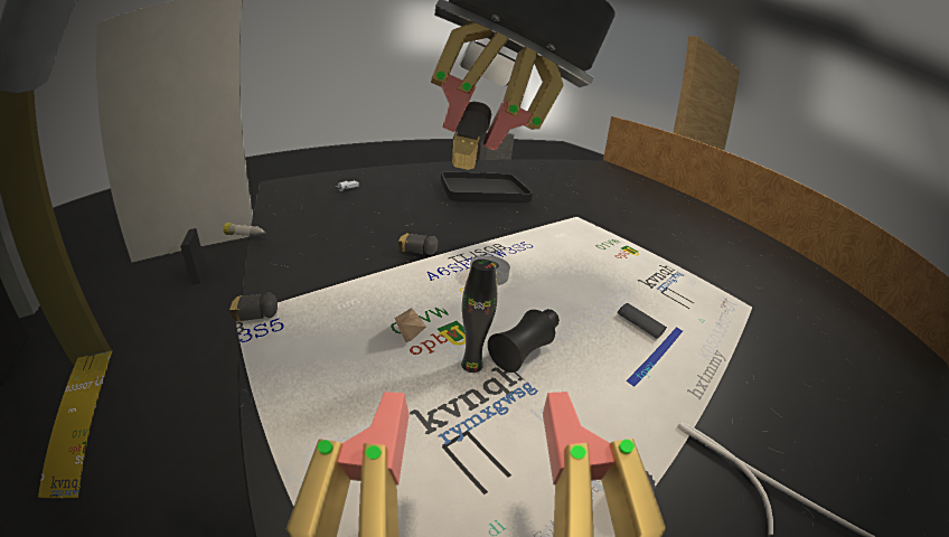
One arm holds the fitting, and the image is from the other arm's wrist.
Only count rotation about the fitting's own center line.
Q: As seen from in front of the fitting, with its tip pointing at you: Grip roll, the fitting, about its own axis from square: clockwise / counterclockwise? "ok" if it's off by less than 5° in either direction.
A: Counterclockwise

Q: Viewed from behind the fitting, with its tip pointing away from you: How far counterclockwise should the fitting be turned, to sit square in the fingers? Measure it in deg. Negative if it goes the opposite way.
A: 17

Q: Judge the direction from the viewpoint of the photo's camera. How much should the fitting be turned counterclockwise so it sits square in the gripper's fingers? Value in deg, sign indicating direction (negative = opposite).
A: -17
